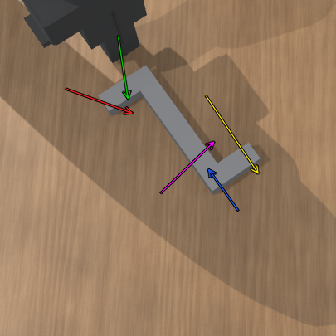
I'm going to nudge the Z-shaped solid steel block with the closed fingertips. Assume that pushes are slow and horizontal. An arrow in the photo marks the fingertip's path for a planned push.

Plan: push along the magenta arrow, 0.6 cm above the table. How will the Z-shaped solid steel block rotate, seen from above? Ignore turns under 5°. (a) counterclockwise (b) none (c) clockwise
a
